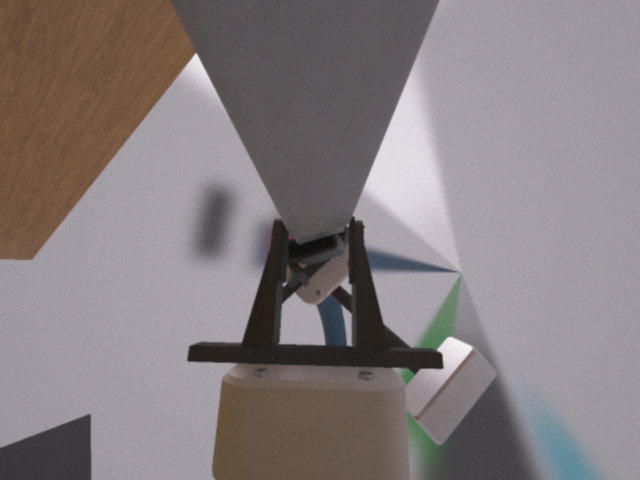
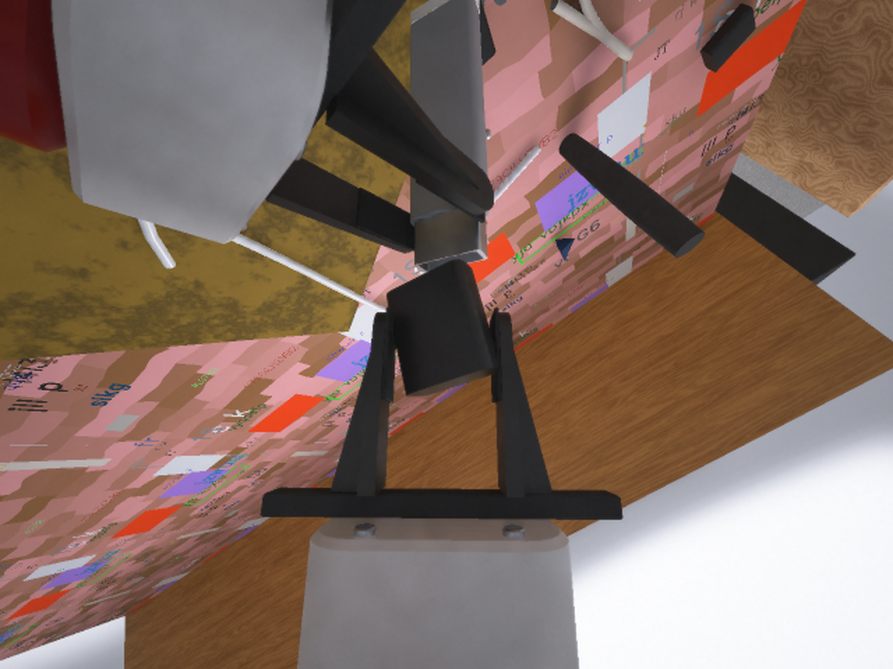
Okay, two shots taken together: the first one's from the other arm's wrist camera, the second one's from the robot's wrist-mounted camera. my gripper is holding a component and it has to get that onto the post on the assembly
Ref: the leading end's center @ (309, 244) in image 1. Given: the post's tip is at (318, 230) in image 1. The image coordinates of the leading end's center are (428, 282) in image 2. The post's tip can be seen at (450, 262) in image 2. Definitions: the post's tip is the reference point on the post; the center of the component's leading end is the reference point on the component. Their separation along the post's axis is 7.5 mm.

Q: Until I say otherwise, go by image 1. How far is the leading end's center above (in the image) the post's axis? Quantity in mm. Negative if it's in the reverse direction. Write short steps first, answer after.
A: Leading end at (309, 244), post at (318, 230)
Gap along the axis ≈ 7.5 mm
Pushed straight on, it lands at (309, 241)
Its miss has a component of 11.0 px toward the bottom of the picture
Scale that way ≈ 1.9 px/mm
Offset = 11.0 / 1.9 = 5.8 mm
=> -5.8
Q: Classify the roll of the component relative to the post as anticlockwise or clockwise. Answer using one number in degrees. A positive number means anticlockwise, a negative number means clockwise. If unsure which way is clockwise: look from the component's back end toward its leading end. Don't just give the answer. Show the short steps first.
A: Across its leading end, its midline runs from (306, 233) to (312, 256)
Matched to the post, that would run from (306, 233) to (313, 256)
So it's rolled about 2° anticlockwise
=> 2
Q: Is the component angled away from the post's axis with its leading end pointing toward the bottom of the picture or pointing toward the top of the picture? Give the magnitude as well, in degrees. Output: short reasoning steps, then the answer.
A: Leading end at (309, 244)
30 mm back along its center line: (321, 250)
If it were straight, that would be at (311, 253)
The difference has a component of 3.3 px toward the top of the picture
At about 1.49 px/mm, that's 3.3 / 1.49 = 2.2 mm
Its back end leans asin(2.2 / 30) = 4° that way, so its leading end points toward the bottom of the picture
=> 4° down
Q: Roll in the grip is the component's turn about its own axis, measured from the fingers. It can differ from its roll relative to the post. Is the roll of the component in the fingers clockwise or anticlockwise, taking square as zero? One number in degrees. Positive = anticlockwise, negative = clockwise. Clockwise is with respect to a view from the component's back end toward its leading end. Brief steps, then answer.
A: Across its leading end, its midline runs from (306, 233) to (312, 256)
Square in the fingers, that would run from (302, 236) to (318, 253)
So it's rolled about 28° anticlockwise
=> 28
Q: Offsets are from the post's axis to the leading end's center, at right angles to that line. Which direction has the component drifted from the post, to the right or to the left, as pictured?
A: It has drifted to the left.
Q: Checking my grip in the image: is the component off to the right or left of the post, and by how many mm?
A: Left, 4.8 mm
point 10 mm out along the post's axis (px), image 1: (318, 235)
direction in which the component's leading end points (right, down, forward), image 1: [-0.22, -0.15, -0.96]
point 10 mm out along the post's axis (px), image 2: (451, 289)
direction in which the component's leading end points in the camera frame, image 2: [-0.23, -0.93, 0.30]
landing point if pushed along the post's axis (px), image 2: (428, 261)
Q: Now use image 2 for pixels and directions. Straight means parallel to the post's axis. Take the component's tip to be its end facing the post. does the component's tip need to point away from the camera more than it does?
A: no
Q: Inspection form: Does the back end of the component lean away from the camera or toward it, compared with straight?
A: The back end leans 6° toward the camera.
